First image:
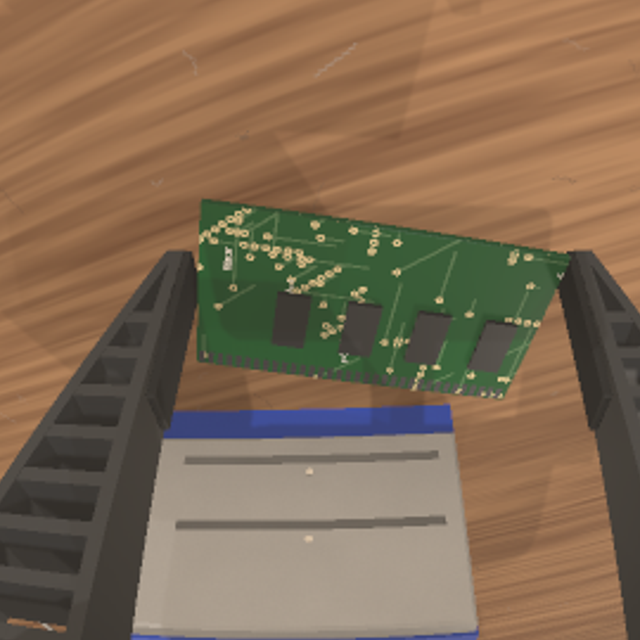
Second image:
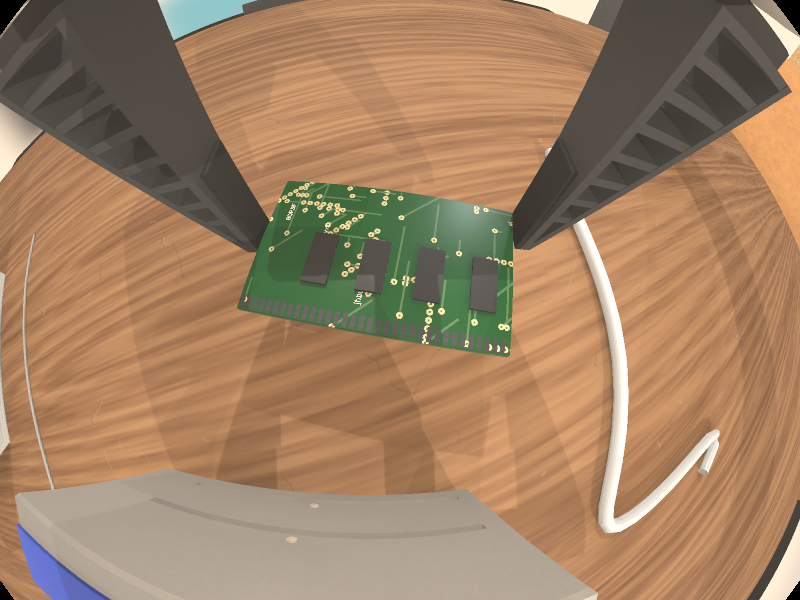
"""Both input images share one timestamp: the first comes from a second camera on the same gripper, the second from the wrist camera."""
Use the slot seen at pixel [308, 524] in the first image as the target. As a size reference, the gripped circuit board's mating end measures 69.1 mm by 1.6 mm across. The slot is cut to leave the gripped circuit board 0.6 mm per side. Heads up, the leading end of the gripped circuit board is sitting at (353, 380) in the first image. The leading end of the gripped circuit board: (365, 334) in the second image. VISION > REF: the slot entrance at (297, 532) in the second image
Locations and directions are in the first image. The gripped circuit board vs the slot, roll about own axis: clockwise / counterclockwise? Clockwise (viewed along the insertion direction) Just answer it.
Clockwise

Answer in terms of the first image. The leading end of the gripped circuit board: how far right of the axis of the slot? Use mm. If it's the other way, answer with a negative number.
14.0

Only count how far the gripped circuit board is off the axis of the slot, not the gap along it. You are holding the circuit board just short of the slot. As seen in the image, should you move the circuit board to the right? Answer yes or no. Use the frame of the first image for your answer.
No

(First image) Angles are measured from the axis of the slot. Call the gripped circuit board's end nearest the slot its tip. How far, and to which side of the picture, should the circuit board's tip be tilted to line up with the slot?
11° to the right

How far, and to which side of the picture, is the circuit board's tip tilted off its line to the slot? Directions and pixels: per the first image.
11° to the left

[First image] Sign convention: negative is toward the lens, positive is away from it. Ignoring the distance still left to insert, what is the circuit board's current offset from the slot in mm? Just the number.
12.5

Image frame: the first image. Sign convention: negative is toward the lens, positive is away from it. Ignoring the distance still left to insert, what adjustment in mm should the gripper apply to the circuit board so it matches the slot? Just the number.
-12.5
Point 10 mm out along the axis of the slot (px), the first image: (305, 506)
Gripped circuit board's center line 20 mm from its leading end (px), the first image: (369, 316)
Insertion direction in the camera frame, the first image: [0.00, 0.71, 0.70]
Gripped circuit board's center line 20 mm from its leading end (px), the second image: (381, 258)
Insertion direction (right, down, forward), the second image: [0.02, 0.95, -0.31]
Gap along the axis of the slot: 41.7 mm
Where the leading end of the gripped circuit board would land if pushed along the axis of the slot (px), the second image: (368, 511)
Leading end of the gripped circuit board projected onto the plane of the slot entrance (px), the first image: (358, 478)
